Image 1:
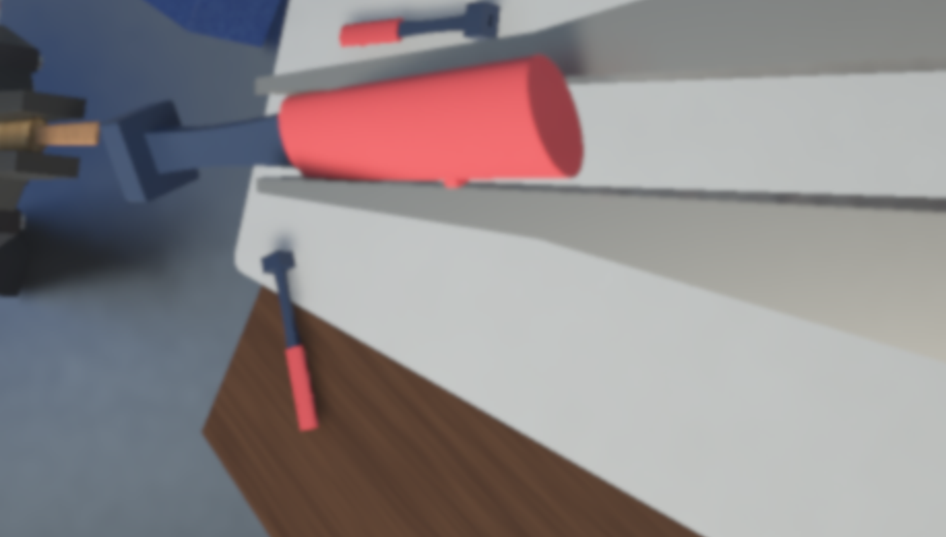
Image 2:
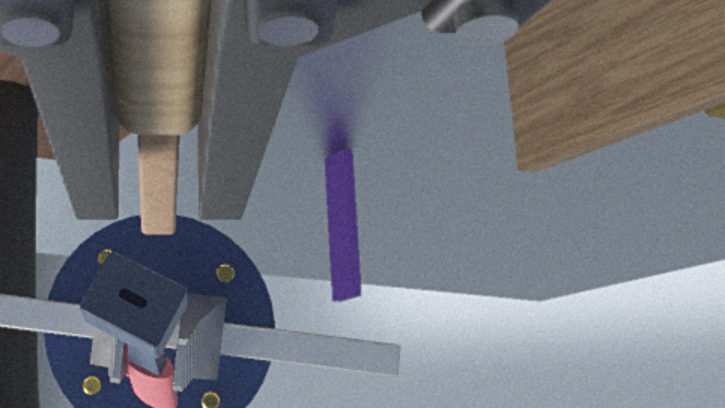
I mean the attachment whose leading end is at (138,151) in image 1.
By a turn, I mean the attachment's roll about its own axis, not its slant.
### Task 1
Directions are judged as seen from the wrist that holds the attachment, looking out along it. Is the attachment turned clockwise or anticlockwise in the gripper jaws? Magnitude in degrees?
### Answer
anticlockwise, 21 deg
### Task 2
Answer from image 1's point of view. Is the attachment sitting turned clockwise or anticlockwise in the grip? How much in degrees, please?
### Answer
anticlockwise, 21 deg
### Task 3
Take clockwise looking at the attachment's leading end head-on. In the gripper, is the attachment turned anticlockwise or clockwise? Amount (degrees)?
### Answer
clockwise, 21 deg
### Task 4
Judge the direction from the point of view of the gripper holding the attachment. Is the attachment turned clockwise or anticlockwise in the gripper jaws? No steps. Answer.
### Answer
anticlockwise
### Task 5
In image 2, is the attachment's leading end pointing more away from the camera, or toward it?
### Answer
toward
